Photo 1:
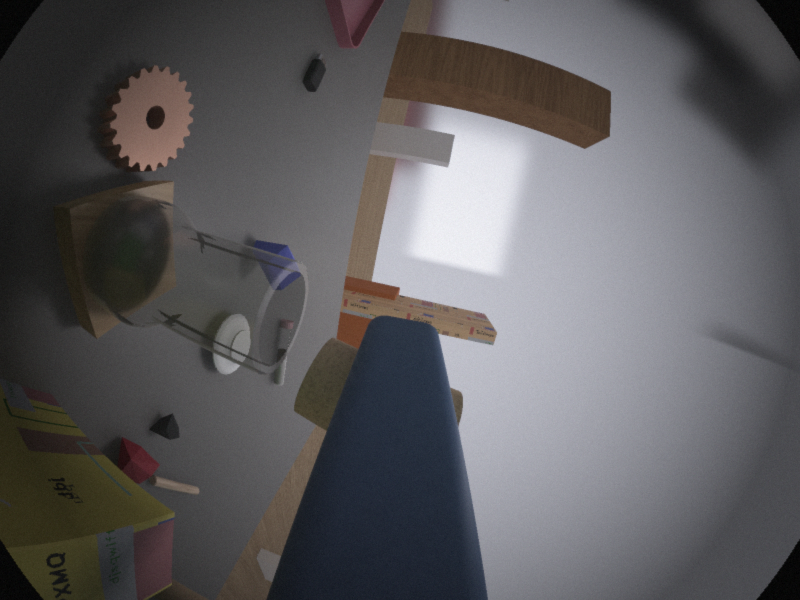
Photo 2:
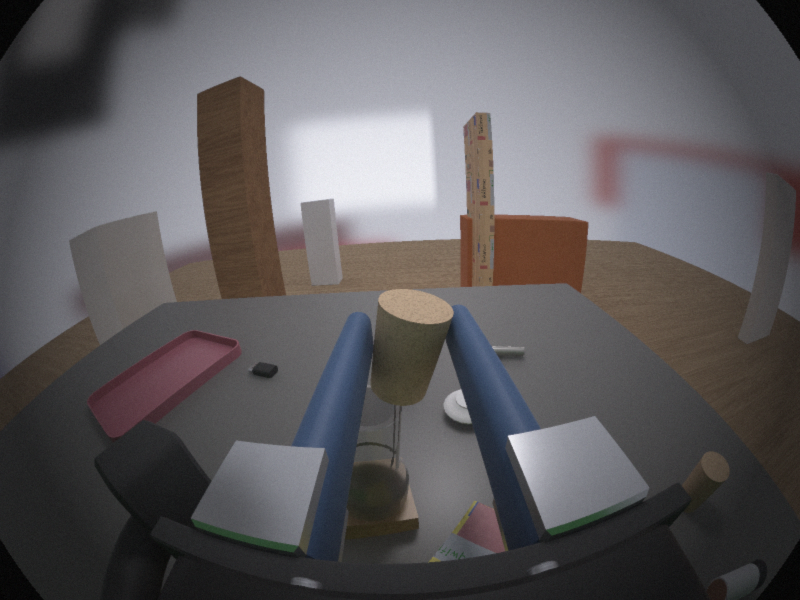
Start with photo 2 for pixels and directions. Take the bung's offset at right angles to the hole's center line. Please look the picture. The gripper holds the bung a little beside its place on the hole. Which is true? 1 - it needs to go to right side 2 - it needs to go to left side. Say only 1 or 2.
2

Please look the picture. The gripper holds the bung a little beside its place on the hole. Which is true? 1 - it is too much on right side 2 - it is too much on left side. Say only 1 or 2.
1

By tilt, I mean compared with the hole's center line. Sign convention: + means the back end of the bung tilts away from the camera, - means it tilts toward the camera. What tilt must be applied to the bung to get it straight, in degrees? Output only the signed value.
+4

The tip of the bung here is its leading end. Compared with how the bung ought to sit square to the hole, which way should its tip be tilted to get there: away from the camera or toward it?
Toward it

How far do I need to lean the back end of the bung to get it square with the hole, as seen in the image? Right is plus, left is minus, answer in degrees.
-7°

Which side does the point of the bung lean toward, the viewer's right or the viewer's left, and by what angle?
The viewer's left, 7°
